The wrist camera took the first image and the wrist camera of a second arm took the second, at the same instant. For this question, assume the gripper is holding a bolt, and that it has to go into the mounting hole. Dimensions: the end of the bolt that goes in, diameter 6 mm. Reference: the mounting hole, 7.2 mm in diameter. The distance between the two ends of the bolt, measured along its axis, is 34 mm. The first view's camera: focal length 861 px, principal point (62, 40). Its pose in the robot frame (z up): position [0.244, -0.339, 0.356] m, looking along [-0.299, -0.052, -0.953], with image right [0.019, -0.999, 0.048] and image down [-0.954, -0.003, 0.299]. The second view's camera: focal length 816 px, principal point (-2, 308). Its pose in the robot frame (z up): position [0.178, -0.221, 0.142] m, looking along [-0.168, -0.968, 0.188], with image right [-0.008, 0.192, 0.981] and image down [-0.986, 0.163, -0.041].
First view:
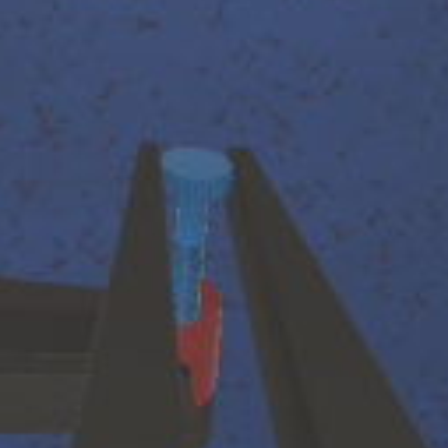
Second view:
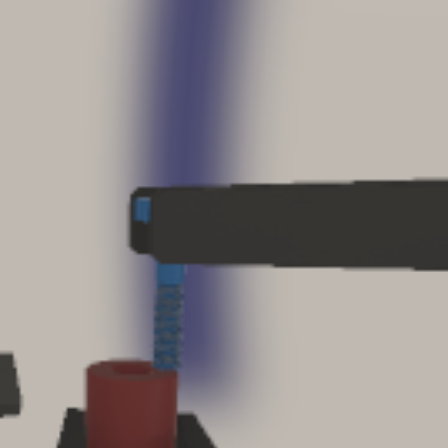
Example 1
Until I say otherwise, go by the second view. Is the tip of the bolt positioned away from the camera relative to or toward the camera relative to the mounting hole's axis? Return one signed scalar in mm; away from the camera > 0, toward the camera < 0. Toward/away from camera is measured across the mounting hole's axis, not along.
2.7
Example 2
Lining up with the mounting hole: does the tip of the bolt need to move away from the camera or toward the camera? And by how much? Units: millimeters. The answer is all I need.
Toward, 2.7 mm
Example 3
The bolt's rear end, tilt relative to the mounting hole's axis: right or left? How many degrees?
0°
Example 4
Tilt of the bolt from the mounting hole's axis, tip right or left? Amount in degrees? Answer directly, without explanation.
0°
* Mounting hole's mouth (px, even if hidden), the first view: (178, 293)
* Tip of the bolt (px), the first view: (184, 314)
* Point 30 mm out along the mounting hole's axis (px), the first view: (187, 165)
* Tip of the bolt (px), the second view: (166, 367)
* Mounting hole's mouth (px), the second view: (131, 369)
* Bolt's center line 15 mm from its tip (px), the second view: (169, 294)
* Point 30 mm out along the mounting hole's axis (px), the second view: (135, 220)
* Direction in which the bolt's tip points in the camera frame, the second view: [0.00, 0.99, 0.17]
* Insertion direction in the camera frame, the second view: [0.00, 0.99, 0.17]
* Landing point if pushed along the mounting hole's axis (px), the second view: (166, 367)
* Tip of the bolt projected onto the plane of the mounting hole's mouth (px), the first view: (184, 315)
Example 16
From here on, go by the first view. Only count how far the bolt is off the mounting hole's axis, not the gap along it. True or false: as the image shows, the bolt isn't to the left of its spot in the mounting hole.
True
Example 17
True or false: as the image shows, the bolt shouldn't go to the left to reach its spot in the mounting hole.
False
